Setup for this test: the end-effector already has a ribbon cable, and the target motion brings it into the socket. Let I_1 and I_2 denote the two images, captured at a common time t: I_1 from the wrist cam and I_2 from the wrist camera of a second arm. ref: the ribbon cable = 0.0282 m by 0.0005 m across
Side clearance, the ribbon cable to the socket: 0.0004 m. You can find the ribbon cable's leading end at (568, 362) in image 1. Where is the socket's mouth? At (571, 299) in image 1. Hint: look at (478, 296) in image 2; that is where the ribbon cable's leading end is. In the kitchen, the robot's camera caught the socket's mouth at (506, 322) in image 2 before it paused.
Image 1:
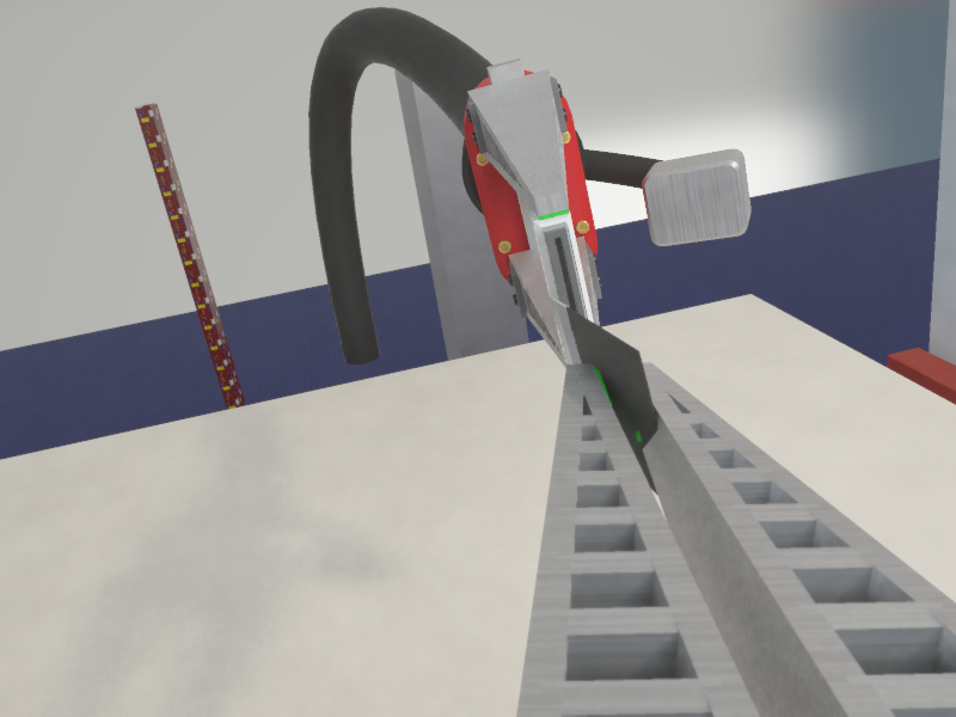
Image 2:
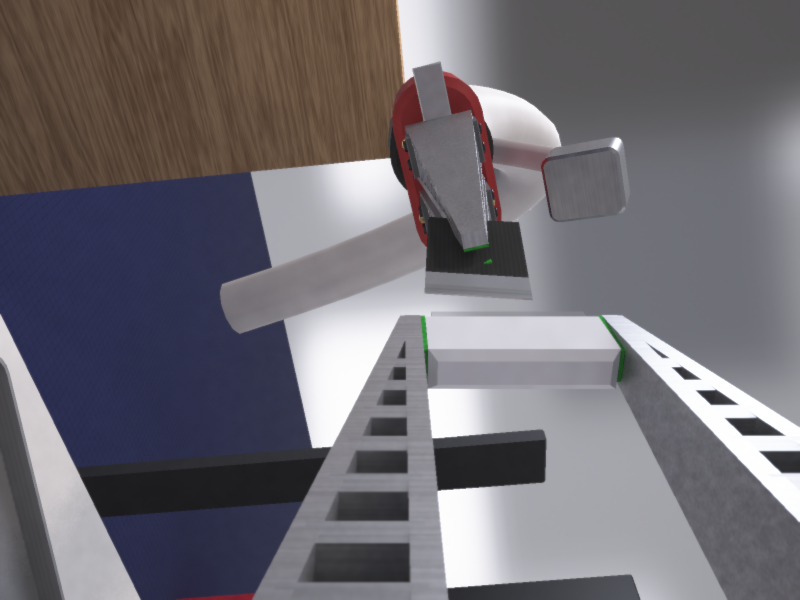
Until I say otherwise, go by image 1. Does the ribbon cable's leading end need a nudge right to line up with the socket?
Yes

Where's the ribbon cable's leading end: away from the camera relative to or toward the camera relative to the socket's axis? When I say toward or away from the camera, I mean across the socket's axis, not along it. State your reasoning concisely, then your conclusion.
Image 1: leading end at (568, 362), socket at (571, 299)
Image 2: leading end at (478, 296), socket at (506, 322)
Let g be the gap along the axis, d the offset away from image 1's camera, and s the offset to the right in image 1
s ≈ -4.7 mm
In image 1 it looks 11.4 mm out along the axis: 0.33 g + 0.94 d + 0.04 s = 11.4
In image 2 it looks -4.4 mm across the axis (right is positive): -0.89 d + 0.45 s = -4.4
Solving: g = 27.8 mm, d = 2.6 mm
Final answer: Away

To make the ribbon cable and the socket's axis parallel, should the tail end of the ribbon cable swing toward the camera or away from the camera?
Away

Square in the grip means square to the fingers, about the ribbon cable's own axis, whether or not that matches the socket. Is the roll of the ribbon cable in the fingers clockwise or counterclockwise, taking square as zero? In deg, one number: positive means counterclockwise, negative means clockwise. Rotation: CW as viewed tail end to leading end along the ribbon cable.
17

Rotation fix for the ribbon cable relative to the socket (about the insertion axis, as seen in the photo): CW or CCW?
CW

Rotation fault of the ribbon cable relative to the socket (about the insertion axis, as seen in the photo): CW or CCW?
CCW

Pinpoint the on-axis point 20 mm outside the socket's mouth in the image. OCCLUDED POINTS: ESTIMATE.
(582, 330)

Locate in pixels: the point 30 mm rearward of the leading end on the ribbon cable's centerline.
(629, 411)

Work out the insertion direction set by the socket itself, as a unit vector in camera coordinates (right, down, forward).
[-0.01, -0.38, 0.93]

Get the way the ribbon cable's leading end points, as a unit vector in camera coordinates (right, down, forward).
[-0.22, -0.26, 0.94]

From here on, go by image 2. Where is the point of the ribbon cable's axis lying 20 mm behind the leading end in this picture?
(475, 256)

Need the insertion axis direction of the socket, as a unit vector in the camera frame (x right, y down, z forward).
[0.00, 0.37, -0.93]

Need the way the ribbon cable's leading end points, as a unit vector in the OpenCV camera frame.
[-0.06, 0.57, -0.82]

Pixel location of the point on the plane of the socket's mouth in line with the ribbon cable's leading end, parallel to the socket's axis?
(491, 340)

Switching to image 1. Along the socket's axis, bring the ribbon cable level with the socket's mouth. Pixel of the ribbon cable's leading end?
(555, 316)
